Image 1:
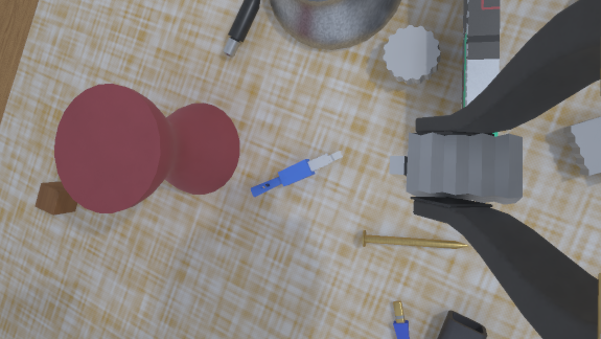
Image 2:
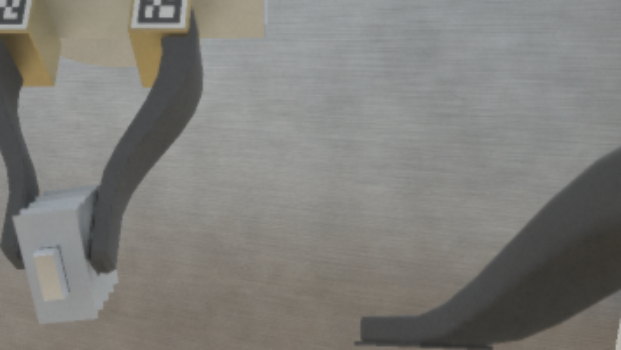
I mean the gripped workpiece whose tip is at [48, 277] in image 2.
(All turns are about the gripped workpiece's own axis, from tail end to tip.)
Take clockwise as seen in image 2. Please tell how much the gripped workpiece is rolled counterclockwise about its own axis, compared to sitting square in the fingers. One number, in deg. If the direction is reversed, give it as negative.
9
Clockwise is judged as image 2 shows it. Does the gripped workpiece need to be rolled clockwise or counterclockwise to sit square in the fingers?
Clockwise
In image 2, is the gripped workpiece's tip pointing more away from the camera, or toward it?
Toward
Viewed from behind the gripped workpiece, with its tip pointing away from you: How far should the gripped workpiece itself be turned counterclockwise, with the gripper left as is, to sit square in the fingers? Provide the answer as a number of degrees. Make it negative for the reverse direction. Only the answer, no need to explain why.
9
